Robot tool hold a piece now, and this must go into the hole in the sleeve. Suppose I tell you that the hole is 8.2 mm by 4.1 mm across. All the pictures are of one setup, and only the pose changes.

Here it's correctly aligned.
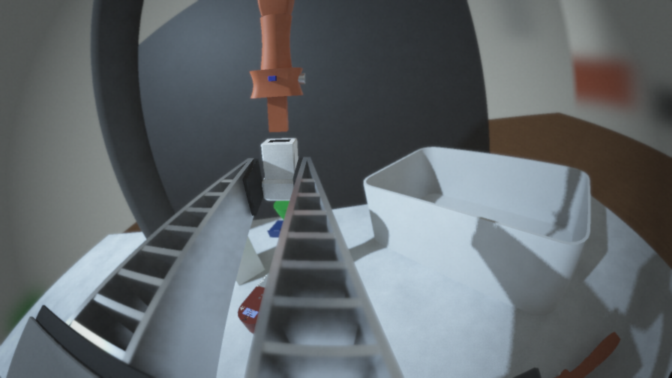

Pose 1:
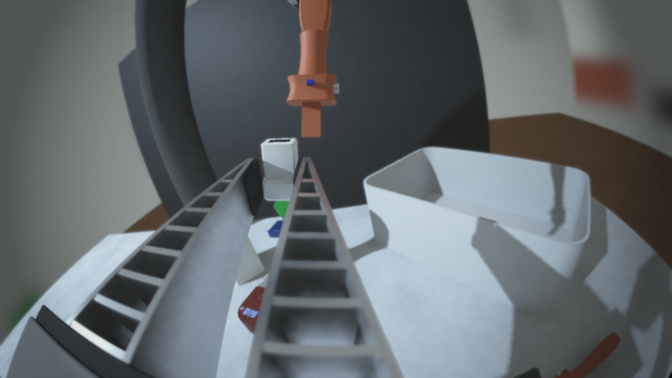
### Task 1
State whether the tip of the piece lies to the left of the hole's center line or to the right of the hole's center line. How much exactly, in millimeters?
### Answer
13 mm right
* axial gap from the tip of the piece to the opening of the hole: 1 mm

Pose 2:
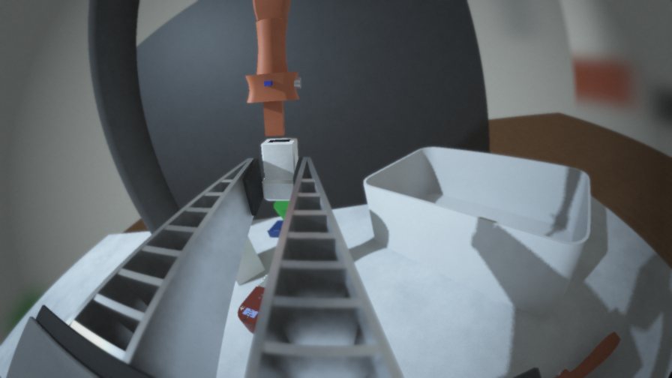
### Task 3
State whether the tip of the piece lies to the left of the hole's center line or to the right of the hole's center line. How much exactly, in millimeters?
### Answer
2 mm left
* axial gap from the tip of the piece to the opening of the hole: 2 mm

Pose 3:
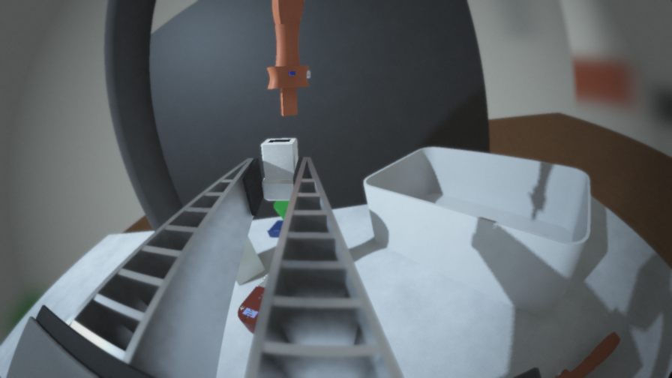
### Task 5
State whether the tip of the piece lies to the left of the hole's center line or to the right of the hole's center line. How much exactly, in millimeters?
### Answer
5 mm right
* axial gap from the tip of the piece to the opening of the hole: 7 mm

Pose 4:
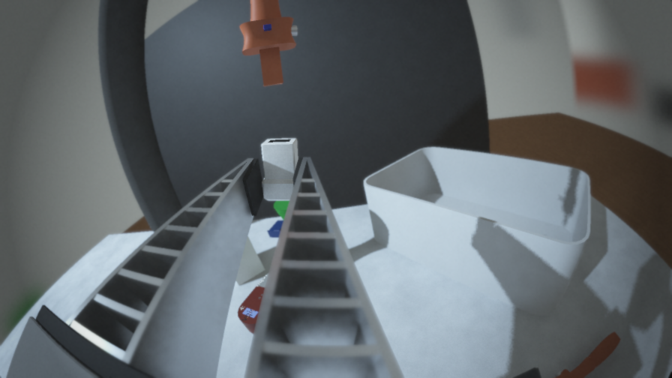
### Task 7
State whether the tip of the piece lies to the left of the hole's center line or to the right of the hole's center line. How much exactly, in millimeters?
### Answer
1 mm left
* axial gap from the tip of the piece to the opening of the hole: 22 mm

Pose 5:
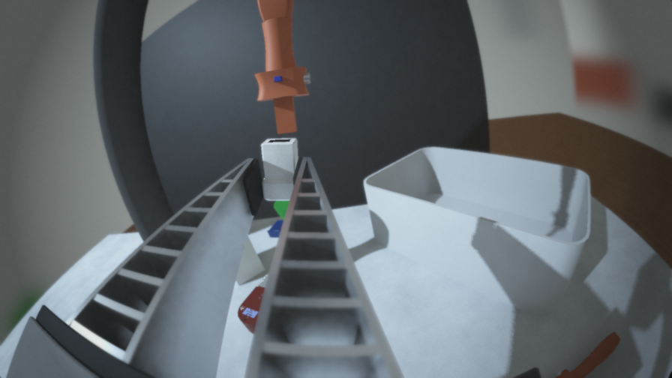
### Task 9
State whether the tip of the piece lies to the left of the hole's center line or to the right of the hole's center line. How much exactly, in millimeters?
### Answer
3 mm right
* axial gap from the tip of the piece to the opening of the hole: 3 mm

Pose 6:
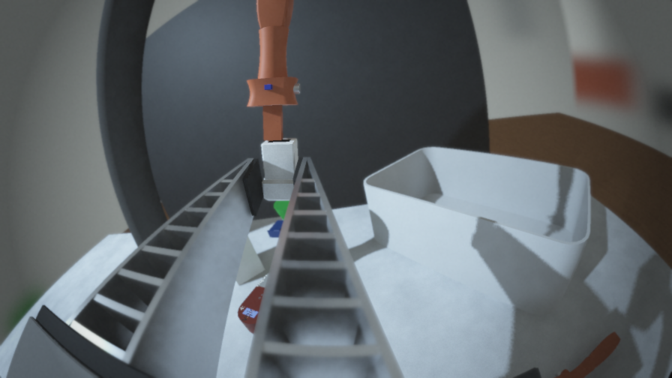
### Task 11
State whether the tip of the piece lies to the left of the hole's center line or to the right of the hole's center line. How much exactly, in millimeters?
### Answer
2 mm left
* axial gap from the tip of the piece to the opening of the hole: 0 mm

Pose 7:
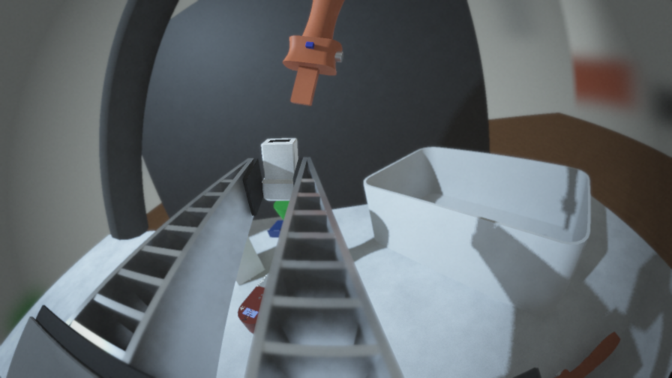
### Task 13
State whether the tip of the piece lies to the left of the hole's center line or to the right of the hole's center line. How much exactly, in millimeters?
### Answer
9 mm right
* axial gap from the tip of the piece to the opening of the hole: 15 mm
